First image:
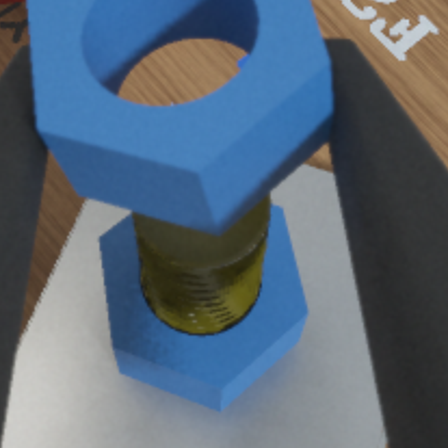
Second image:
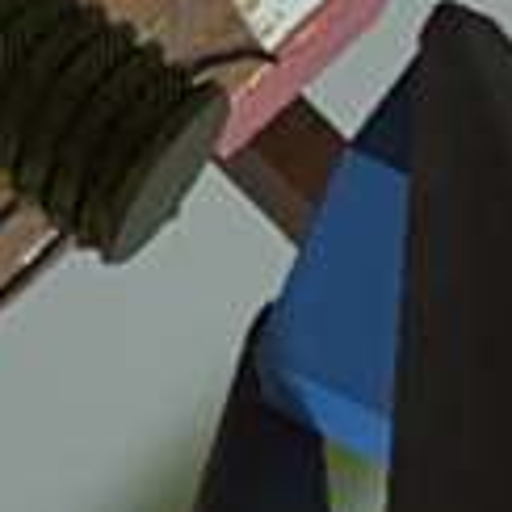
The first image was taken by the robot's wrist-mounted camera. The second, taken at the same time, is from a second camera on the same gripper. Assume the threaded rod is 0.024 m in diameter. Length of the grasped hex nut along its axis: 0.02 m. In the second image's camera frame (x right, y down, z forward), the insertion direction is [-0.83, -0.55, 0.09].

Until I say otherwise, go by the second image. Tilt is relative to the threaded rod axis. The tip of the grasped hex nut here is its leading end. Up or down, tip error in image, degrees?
Down 8°

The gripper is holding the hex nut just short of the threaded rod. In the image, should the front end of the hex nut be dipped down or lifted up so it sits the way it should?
up

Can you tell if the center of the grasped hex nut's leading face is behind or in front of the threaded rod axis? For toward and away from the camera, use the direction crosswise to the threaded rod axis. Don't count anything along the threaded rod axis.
behind

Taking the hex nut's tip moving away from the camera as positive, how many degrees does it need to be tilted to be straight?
-4°

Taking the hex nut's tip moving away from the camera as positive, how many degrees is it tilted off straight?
4°

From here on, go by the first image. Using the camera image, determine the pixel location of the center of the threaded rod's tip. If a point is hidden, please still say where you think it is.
x=201, y=199

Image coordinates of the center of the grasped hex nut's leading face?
x=192, y=103

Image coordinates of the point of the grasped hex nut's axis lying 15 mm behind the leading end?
x=175, y=49

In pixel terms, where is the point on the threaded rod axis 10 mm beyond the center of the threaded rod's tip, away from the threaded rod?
x=201, y=172

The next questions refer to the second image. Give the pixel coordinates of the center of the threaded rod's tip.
x=174, y=180

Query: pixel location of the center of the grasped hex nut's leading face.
x=338, y=228

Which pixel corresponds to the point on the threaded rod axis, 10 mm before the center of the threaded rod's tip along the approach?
x=250, y=231

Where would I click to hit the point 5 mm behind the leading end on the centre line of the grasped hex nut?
x=378, y=247

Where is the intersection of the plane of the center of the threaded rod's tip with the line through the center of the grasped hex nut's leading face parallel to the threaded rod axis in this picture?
x=211, y=144

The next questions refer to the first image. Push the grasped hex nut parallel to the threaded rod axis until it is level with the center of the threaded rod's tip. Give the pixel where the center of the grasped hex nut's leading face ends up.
x=193, y=154
